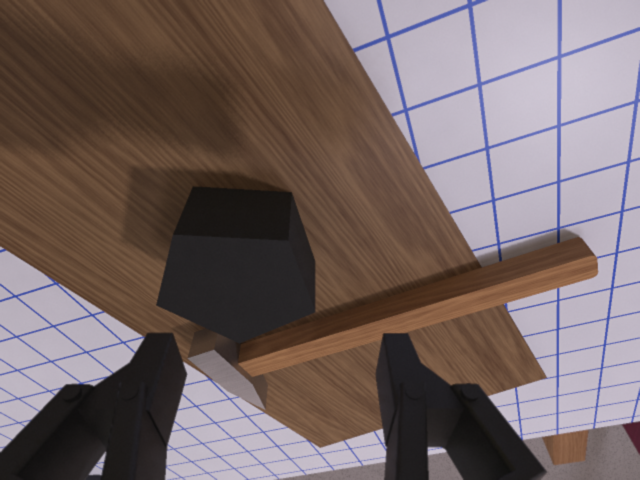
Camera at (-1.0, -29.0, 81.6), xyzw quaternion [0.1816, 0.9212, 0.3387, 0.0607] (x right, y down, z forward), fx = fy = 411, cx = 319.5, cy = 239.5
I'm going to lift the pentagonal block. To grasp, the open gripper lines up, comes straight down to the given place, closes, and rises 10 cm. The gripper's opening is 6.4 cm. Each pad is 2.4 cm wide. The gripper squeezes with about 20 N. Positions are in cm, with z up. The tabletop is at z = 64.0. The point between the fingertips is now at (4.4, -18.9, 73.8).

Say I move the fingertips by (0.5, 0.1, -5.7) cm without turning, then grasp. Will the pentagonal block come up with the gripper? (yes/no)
no

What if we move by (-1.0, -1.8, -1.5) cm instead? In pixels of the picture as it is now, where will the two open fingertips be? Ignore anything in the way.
(186, 276) and (386, 277)

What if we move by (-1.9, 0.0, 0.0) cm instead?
(232, 341) and (436, 341)

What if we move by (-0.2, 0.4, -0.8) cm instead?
(198, 340) and (384, 340)

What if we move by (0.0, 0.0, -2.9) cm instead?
(199, 288) and (369, 288)

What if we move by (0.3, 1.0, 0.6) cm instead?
(185, 389) and (381, 389)

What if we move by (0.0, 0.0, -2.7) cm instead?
(197, 292) and (369, 293)

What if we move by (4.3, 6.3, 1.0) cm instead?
(175, 478) and (327, 477)

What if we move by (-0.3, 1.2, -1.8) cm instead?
(217, 327) and (389, 328)
